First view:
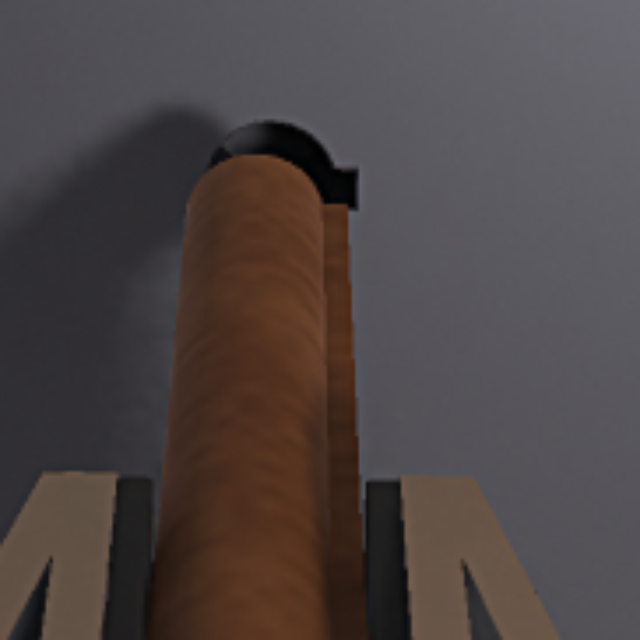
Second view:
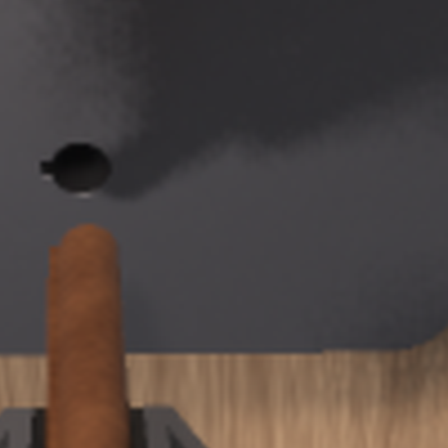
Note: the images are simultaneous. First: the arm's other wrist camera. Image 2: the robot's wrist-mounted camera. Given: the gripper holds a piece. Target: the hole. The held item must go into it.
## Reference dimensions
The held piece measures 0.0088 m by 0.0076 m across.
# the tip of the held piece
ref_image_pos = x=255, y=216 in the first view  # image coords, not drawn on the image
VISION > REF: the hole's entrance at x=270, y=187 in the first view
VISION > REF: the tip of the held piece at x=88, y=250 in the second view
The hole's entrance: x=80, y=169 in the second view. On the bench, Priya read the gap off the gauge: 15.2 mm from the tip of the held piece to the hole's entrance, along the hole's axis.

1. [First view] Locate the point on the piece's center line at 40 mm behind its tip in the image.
x=242, y=604
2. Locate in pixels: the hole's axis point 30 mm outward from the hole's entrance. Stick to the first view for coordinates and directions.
x=269, y=326
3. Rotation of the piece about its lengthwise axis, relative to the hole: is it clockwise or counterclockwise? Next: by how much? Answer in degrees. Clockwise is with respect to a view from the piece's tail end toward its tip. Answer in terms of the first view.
0°
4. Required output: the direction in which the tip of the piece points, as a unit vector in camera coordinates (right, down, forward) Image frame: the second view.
[-0.08, -0.60, 0.79]
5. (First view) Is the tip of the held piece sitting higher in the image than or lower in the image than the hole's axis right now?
Higher
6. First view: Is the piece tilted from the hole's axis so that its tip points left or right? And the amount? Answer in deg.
0°
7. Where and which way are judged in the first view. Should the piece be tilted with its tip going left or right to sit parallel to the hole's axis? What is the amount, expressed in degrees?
0°
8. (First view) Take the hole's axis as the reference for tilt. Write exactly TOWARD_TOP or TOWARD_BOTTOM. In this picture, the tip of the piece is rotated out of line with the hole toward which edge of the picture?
TOWARD_TOP
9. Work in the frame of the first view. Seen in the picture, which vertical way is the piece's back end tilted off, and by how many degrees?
Down, 9°
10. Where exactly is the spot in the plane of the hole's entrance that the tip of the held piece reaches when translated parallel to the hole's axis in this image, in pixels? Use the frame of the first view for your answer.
x=256, y=155
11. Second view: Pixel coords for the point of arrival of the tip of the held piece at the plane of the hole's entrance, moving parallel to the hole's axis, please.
x=87, y=181
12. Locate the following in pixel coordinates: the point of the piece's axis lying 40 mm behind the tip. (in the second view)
x=94, y=423
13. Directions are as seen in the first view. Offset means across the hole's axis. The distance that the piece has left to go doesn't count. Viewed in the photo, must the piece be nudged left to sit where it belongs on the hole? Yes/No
No
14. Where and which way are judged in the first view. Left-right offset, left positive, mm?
1 mm
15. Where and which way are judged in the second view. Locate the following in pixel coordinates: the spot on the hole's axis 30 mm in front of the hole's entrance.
x=82, y=311
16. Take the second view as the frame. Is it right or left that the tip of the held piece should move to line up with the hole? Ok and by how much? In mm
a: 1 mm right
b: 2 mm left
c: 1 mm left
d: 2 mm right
c
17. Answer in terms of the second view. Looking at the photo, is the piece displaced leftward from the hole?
No
